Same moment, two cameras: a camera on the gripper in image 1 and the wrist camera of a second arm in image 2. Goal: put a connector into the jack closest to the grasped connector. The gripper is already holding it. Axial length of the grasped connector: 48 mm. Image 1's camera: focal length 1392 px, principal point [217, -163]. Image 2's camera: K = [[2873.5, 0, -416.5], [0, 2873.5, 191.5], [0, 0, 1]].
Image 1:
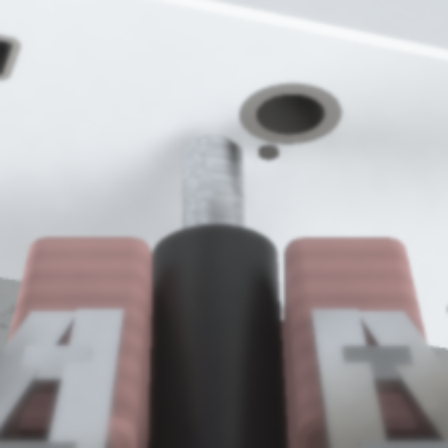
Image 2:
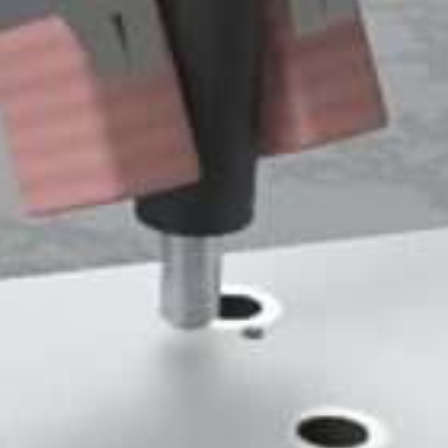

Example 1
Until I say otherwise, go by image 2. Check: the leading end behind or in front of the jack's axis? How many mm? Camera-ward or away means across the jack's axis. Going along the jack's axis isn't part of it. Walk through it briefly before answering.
Image 2: leading end at [188, 321], jack at [230, 307]
Image 1: leading end at [212, 147], jack at [290, 114]
Let g be the gap along the axis, d the offset away from image 2's camera, and s the offset to the right in image 2
s ≈ -3.8 mm
In image 2 it looks -1.5 mm out along the axis: 0.9 g + 0.44 d = -1.5
In image 1 it looks 2.6 mm out along the axis: 0.81 g - 0.44 d + 0.39 s = 2.6
Solving: g = 1.5 mm, d = -6.5 mm
Answer: 6.5 mm in front
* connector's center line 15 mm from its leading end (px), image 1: [215, 301]
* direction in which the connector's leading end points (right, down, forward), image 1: [-0.02, -0.69, 0.73]
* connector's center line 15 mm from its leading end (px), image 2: [195, 173]
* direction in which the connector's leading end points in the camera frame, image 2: [0.04, 0.92, 0.40]
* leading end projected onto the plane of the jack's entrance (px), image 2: [188, 336]
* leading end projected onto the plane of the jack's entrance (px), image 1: [212, 132]
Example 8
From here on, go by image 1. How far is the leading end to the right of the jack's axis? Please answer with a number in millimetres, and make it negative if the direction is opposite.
-7.1
